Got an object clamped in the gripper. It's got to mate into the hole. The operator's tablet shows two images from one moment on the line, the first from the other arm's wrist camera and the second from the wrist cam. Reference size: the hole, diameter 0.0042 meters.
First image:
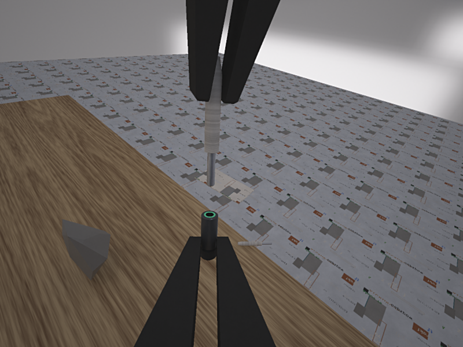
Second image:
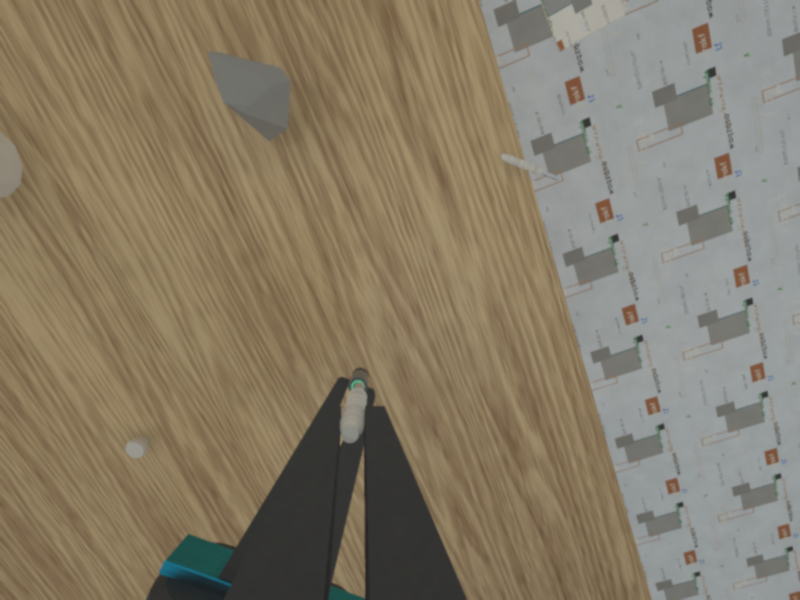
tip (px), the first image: (210, 185)
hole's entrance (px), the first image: (209, 214)
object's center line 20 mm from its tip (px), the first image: (211, 147)
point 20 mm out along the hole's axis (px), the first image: (210, 178)
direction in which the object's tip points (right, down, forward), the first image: [-0.06, 0.93, 0.36]
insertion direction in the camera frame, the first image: [-0.06, 0.93, 0.36]
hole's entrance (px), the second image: (357, 386)
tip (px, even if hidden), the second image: (359, 386)
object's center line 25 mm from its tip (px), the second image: (356, 402)
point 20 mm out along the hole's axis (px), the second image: (355, 397)
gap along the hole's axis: 15 mm
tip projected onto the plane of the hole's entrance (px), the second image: (360, 379)
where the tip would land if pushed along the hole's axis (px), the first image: (209, 211)
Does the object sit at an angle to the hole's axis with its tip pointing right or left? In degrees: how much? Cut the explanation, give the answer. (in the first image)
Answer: 0°
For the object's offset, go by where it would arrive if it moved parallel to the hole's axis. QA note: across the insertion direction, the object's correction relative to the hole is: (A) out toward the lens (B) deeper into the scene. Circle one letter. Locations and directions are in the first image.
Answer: A
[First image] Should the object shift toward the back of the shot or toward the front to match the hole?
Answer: Toward the front
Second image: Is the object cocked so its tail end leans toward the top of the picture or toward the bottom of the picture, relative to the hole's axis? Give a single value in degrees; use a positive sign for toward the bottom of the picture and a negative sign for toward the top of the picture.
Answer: 0
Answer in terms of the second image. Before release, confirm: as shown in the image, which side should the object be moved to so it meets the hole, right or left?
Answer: Left
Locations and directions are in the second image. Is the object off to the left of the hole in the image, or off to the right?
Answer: It's off to the right.
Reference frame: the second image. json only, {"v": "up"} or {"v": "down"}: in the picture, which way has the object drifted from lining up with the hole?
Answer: {"v": "up"}
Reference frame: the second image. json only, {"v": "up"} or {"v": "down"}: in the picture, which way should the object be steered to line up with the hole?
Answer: {"v": "down"}
